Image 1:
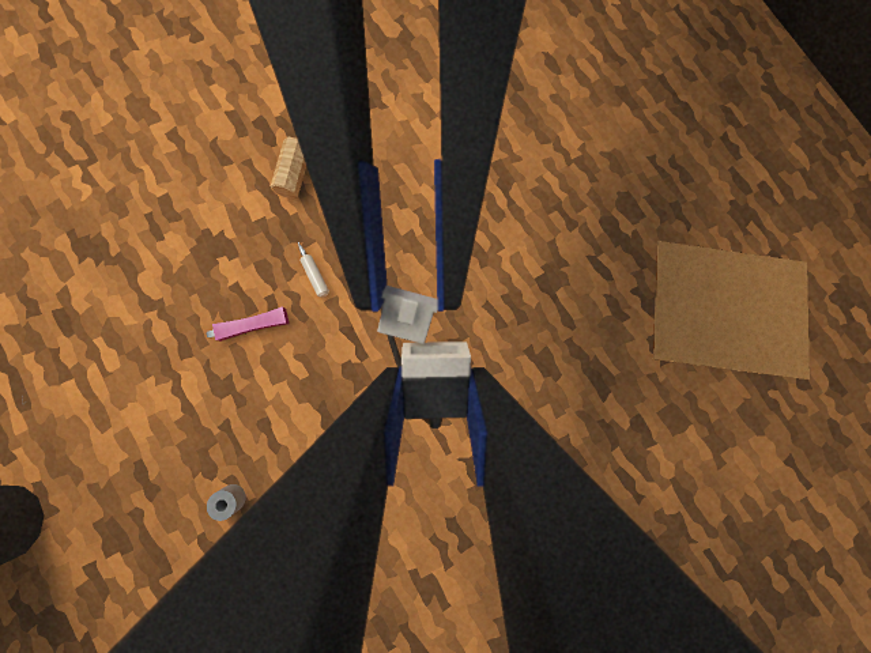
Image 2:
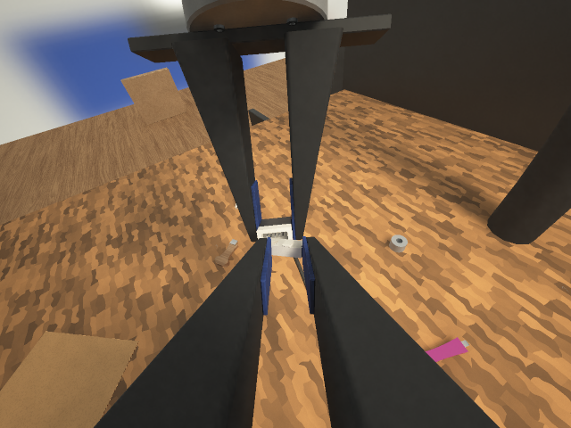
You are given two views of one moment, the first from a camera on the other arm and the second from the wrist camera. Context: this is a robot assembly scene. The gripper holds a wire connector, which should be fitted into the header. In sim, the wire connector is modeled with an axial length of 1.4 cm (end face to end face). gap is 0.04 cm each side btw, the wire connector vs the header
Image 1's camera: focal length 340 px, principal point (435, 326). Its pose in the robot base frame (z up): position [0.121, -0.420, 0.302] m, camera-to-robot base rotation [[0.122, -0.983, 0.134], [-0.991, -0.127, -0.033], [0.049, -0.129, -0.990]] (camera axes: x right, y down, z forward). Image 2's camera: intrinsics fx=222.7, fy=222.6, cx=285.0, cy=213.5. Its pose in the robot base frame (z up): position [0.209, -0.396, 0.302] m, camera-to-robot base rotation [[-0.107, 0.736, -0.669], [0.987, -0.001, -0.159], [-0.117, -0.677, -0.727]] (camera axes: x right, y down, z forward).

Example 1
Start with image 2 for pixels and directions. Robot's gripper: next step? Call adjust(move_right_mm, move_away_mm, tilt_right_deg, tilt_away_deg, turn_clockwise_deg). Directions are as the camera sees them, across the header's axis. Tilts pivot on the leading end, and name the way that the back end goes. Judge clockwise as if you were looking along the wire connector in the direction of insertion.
adjust(-11.4, -1.6, 16, 3, -5)
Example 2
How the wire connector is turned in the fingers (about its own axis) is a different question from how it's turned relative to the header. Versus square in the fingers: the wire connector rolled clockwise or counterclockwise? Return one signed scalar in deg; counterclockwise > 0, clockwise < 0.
-1
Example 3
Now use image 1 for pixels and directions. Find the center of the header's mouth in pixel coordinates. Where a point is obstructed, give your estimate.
(435, 349)
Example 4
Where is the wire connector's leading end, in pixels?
(401, 334)
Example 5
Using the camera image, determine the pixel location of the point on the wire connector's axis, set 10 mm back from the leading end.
(408, 308)
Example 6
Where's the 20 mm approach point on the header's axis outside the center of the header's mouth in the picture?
(435, 290)
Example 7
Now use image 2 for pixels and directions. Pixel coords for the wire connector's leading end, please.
(292, 243)
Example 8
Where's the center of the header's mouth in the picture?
(274, 237)
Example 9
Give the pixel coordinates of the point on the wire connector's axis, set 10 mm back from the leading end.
(288, 249)
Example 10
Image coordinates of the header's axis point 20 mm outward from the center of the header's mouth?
(272, 251)
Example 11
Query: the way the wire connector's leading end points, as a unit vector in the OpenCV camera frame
[0.29, -0.19, 0.94]
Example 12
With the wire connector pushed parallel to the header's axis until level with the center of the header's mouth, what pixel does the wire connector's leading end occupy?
(292, 241)
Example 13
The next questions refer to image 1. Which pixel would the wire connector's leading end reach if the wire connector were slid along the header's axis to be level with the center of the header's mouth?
(402, 345)
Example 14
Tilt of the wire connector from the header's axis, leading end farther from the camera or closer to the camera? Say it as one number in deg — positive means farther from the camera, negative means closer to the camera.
+6
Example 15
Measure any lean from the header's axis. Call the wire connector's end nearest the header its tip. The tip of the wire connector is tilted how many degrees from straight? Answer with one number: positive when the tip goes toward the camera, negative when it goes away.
-6°
